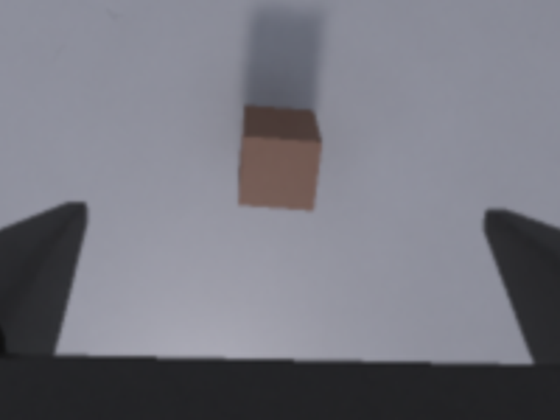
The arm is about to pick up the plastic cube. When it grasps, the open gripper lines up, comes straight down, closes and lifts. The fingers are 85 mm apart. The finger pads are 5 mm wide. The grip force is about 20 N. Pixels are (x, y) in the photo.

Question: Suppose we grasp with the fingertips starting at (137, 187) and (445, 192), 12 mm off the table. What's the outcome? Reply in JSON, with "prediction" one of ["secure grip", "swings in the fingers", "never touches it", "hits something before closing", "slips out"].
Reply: {"prediction": "secure grip"}
